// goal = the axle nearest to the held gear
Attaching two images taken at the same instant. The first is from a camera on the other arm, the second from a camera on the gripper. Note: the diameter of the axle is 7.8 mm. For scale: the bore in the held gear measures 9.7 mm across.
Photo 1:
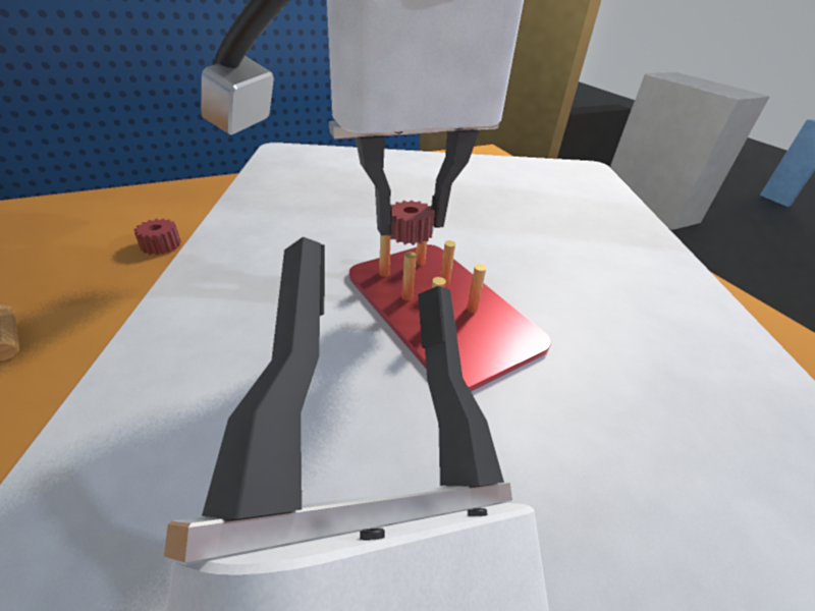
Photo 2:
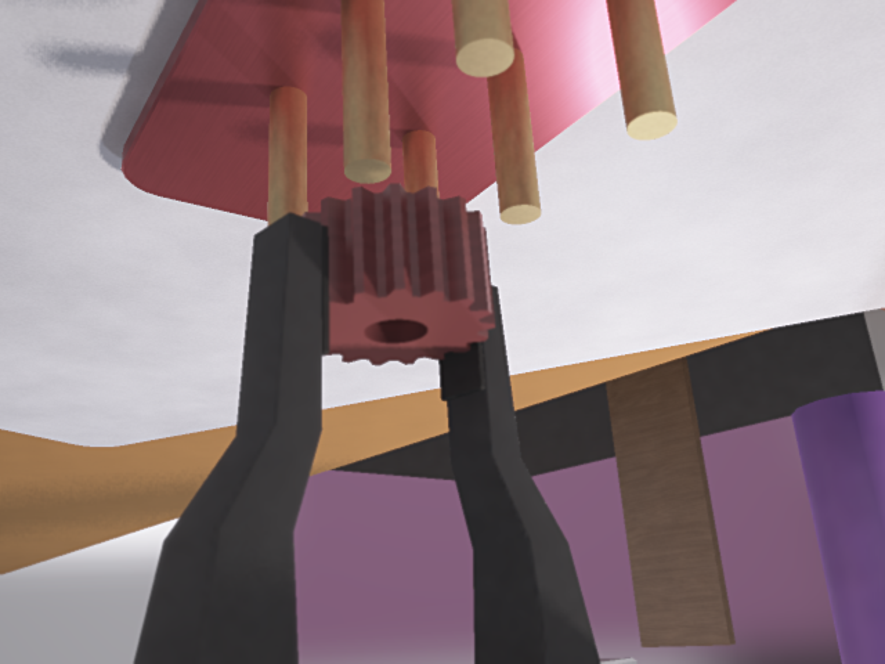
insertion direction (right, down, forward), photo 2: [-0.06, -0.94, 0.35]

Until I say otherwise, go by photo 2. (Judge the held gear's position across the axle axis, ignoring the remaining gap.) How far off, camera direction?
3 mm too close to the camera.

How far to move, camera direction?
3 mm away from the camera.
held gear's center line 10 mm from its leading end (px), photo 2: [394, 292]
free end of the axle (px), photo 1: [410, 254]

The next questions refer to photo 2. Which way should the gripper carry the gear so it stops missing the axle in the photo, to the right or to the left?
It should carry it to the left.

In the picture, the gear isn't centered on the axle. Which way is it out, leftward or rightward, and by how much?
Rightward, 3 mm
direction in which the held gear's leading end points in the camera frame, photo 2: [-0.06, -0.92, 0.38]
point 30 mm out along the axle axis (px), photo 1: [413, 213]
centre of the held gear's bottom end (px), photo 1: [410, 233]
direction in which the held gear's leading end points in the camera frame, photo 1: [-0.03, 0.79, 0.62]
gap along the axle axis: 13 mm
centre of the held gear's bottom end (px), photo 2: [391, 234]
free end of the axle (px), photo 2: [367, 171]
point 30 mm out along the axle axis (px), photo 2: [373, 341]
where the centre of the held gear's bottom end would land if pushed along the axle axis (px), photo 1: [408, 251]

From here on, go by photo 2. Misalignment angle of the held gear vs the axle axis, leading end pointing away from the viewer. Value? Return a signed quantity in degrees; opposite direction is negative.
2

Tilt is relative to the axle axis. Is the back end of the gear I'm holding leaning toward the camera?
Yes.
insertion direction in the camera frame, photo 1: [-0.06, 0.77, 0.63]
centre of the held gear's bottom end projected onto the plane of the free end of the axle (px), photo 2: [388, 161]
